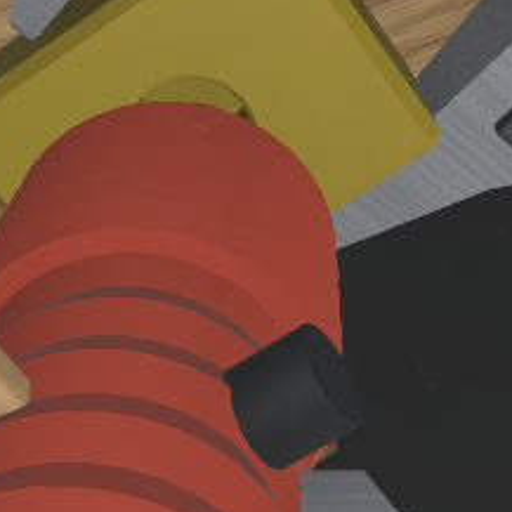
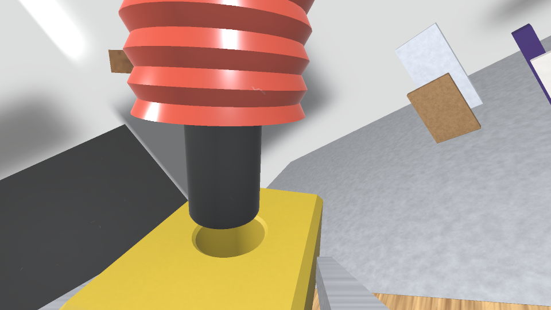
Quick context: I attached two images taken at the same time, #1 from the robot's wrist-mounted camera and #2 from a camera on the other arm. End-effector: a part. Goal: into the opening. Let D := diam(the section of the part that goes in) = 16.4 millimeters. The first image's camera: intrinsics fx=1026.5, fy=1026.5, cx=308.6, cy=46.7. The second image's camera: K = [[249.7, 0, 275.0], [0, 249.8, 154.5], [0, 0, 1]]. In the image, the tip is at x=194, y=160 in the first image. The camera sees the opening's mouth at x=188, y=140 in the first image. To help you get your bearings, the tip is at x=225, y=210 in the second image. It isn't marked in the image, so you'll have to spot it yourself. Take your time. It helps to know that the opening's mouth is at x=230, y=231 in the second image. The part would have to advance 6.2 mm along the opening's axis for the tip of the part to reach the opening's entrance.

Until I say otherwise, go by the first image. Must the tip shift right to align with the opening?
no
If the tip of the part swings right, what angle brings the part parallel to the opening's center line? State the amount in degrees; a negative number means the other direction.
-3.5
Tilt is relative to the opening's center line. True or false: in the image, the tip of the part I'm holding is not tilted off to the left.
True
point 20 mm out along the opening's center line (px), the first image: x=180, y=210
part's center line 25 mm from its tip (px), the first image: x=170, y=260
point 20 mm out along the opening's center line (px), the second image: x=225, y=155
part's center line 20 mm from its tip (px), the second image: x=224, y=128
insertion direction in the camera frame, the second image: [0.00, 0.95, 0.32]
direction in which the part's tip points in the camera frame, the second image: [-0.05, 0.96, 0.29]
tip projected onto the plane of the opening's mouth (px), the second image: x=226, y=232
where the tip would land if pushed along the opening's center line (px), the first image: x=196, y=141
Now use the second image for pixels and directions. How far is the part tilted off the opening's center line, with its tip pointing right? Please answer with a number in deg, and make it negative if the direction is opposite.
-3.2
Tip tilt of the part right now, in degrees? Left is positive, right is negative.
+3.2°
